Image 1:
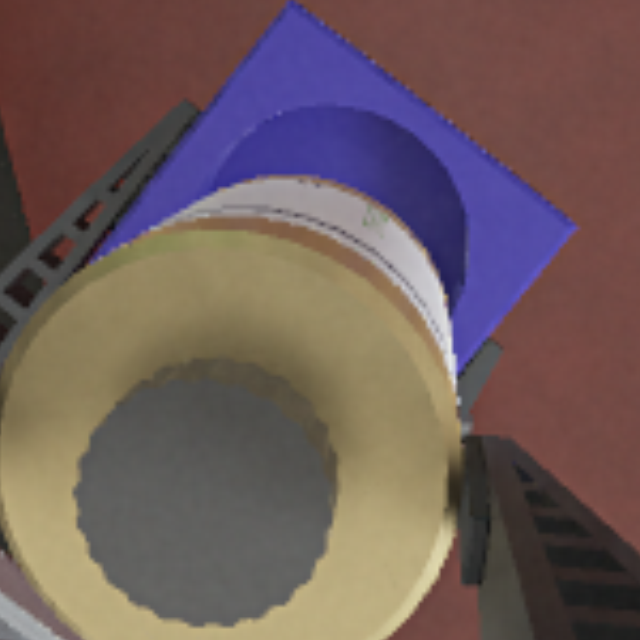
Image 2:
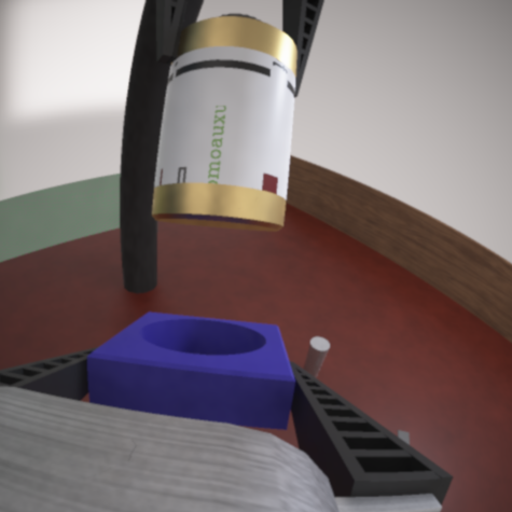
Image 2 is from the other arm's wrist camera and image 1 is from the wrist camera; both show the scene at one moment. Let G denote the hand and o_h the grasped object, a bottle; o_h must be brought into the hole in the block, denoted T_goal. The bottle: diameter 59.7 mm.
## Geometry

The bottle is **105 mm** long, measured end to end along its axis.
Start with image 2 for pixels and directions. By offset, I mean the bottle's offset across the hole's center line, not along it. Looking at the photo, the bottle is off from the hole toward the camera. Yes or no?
Yes
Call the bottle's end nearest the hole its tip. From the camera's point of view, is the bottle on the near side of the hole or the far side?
The near side.
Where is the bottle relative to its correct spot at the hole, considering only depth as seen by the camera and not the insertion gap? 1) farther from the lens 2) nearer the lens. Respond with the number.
2
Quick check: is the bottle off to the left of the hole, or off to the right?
It's off to the right.
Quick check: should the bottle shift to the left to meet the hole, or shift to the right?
It should shift to the left.
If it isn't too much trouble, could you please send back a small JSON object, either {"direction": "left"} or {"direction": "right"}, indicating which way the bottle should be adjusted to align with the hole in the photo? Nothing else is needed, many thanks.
{"direction": "left"}
